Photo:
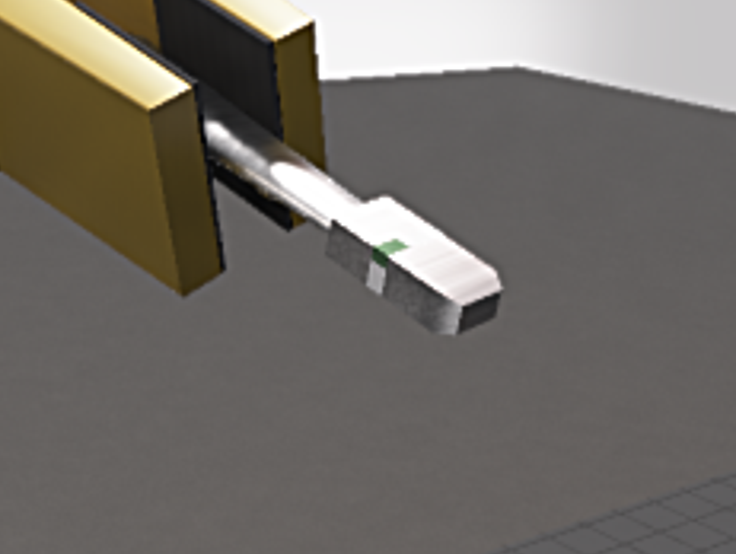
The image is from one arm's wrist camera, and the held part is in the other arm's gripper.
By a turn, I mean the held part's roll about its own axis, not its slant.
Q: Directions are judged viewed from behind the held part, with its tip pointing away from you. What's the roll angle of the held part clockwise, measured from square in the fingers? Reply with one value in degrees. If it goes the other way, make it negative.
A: -15
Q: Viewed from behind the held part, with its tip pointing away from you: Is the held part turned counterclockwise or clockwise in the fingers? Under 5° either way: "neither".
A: Counterclockwise
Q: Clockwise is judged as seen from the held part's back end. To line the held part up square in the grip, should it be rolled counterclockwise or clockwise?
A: Clockwise
